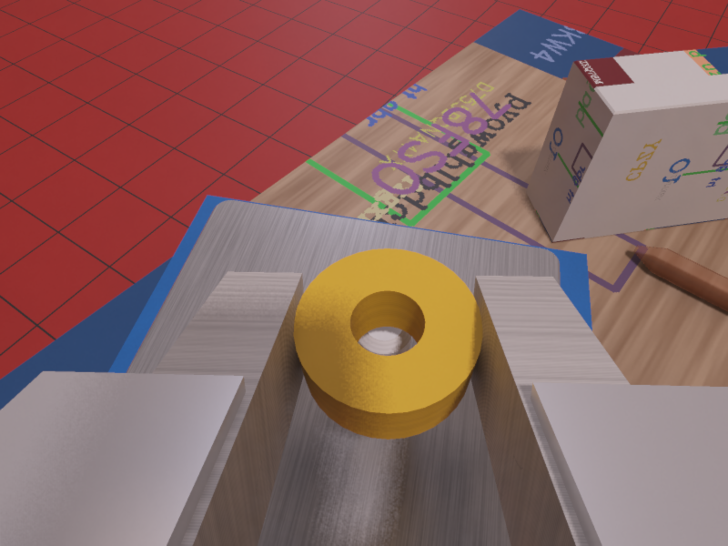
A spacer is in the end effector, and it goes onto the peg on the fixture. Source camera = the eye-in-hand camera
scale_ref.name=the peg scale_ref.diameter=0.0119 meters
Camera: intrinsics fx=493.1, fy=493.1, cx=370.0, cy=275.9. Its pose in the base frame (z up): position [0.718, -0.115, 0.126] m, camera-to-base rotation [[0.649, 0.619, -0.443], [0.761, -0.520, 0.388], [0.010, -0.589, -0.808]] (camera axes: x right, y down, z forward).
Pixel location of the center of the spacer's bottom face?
[387, 355]
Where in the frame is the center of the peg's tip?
[384, 323]
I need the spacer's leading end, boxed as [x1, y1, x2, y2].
[304, 286, 471, 439]
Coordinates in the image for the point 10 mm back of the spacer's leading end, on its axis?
[387, 328]
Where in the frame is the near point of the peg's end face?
[382, 340]
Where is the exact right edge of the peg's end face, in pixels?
[403, 324]
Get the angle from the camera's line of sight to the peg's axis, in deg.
31 deg
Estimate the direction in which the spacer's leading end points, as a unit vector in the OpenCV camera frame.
[0.02, 0.58, 0.81]
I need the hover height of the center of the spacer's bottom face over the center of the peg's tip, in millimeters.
5 mm
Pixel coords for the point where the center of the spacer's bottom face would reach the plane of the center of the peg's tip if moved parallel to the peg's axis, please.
[386, 367]
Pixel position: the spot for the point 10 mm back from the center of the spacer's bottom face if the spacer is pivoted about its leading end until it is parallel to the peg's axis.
[389, 328]
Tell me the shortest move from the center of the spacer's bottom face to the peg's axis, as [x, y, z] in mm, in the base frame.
[-7.6, 6.2, 0.0]
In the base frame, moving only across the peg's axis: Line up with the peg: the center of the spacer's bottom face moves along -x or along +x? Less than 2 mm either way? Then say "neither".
-x
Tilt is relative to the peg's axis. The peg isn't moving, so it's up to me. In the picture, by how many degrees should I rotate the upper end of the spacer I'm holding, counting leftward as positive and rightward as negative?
-2°
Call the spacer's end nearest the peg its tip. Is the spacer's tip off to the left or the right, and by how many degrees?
The right, 2°
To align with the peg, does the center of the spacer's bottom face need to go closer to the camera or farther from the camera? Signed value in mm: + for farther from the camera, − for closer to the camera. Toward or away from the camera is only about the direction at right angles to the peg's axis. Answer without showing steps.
10
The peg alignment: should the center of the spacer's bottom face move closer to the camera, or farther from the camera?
farther
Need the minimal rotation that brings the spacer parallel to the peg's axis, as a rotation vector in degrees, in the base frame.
[-2, 1, 0]
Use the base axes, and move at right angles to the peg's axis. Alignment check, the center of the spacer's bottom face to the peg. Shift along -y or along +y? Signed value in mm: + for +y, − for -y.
6
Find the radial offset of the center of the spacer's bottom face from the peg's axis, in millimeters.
10 mm
